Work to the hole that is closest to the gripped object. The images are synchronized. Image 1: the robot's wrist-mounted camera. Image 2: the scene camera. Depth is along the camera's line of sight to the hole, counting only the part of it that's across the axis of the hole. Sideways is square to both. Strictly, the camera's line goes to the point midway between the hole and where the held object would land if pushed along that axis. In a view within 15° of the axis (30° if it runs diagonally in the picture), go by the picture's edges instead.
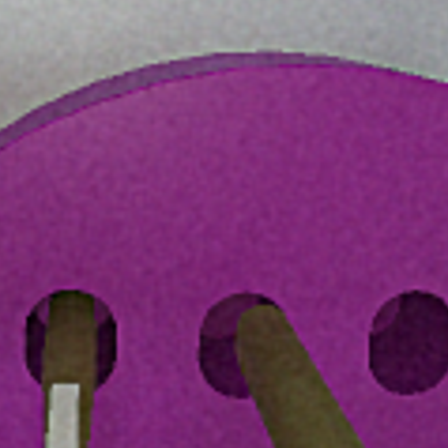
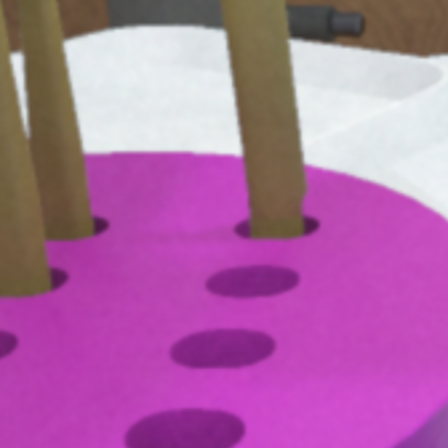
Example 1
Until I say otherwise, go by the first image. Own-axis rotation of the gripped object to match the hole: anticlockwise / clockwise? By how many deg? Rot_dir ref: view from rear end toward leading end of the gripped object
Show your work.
Across its leading end, its midline runs from (242, 332) to (273, 331)
Matched to the hole, that would run from (242, 331) to (273, 331)
So it's rolled about 2° anticlockwise
=> clockwise, 2°
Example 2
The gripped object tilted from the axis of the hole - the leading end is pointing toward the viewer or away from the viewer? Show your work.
If it were straight, the gripped object would be seen about 17° from end-on
It's seen about 21° from end-on
Its rear end leans 21 - 17 = 4° away from the viewer, so its leading end points toward the viewer
=> toward
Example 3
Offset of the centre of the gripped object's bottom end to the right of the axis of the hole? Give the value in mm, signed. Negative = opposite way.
2.7
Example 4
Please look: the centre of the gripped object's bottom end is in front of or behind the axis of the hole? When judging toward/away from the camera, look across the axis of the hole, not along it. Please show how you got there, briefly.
The first image: leading end at (257, 331), hole at (244, 346)
The second image: leading end at (280, 213), hole at (252, 281)
Let g be the gap along the axis, d the offset away from the first image's camera, and s the offset to the right in the first image
s ≈ 2.7 mm
In the first image it looks -1.1 mm out along the axis: 0.3 g + 0.95 d - 0.02 s = -1.1
In the second image it looks 11.4 mm out along the axis: 0.92 g - 0.1 d - 0.39 s = 11.4
Solving: g = 13.0 mm, d = -5.2 mm
=> in front
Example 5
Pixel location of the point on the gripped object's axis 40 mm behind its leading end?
(314, 442)
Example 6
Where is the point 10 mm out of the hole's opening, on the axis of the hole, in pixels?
(253, 365)
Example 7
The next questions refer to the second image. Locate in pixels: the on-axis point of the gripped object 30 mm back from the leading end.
(258, 47)
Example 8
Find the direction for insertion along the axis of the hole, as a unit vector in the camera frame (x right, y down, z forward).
[0.04, 0.95, 0.32]
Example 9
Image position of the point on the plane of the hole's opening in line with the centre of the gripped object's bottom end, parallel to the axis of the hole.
(285, 281)
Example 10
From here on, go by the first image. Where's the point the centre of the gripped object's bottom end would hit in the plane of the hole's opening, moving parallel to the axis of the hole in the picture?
(246, 309)
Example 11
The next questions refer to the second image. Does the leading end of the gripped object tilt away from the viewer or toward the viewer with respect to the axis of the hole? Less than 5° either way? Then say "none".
none
